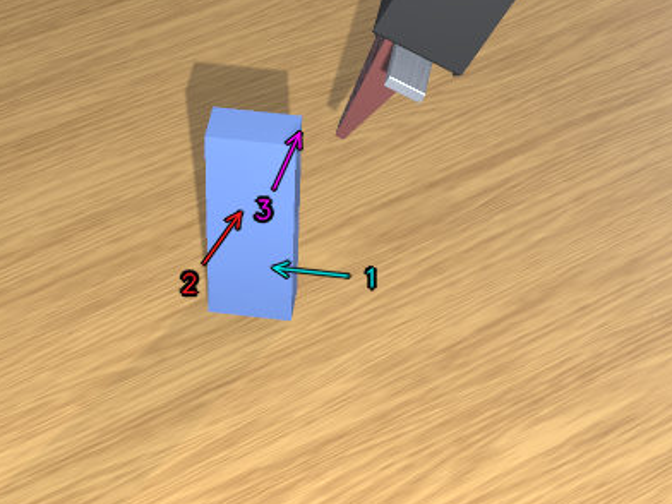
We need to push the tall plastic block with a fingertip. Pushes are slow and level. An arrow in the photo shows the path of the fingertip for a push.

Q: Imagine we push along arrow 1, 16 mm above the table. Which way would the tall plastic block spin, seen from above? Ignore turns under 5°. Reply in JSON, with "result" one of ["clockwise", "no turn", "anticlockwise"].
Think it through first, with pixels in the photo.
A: The push goes from (348, 276) to (274, 268).
In the photo, it goes mostly left.
The center of mass is at (253, 217). Projected to the push's height, it's at (253, 279).
The push's line passes above the center of mass.
Pushing left, above the center of mass, turns it counterclockwise.
Answer: {"result": "anticlockwise"}
